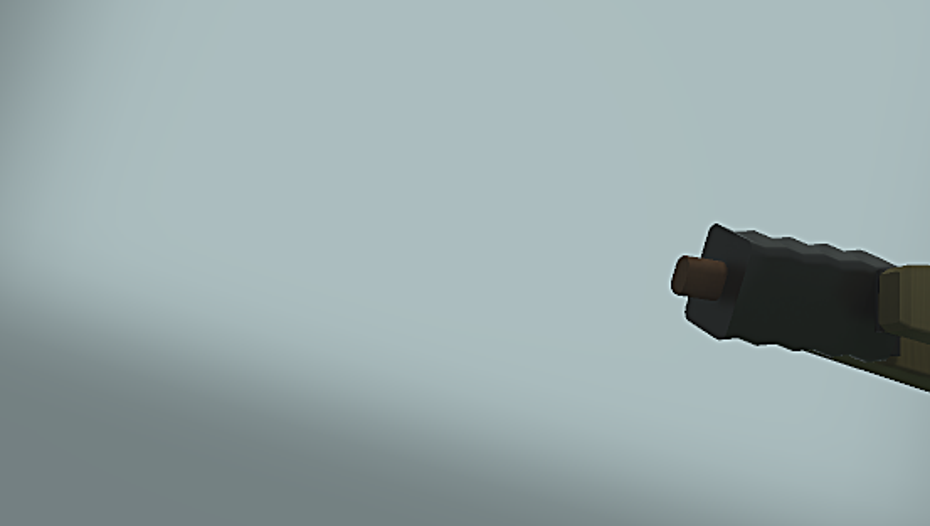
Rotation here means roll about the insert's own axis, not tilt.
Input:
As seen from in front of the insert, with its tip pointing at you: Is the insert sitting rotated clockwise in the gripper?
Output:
yes
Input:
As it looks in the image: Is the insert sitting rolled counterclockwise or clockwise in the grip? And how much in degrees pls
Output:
26° clockwise
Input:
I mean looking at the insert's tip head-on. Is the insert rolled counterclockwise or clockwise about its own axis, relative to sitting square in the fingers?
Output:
clockwise
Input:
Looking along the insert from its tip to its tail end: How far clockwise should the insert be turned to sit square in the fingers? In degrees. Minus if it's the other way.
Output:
-26
